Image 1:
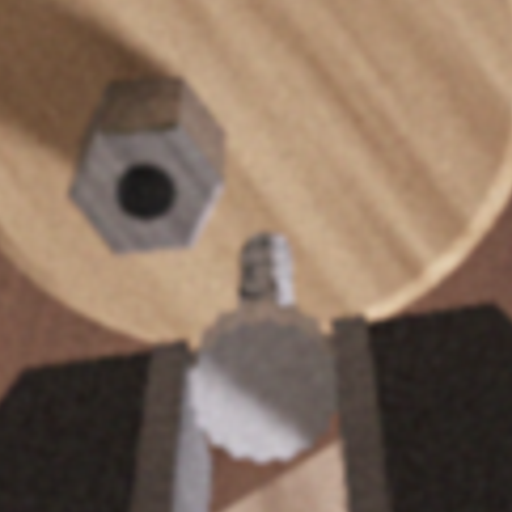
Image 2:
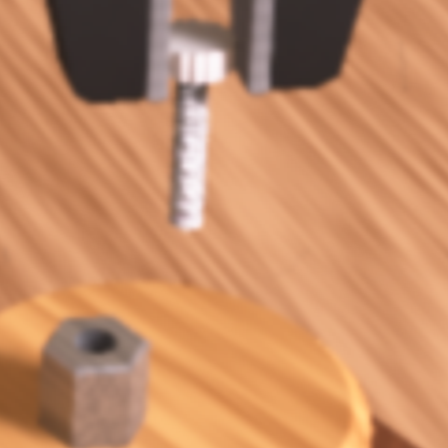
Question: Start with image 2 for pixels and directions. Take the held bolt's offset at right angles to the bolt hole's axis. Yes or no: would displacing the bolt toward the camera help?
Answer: Yes
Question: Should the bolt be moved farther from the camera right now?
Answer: No
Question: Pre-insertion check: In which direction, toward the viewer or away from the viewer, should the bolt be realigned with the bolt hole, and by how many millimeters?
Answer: Toward the viewer, 2.0 mm
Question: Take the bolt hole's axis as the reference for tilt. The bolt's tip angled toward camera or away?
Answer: toward
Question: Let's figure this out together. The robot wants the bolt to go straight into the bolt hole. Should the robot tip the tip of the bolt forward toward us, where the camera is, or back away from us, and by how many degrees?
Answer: Back away from us, 4 degrees.
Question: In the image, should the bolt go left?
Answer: Yes
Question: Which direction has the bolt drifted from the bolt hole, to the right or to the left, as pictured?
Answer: It has drifted to the right.
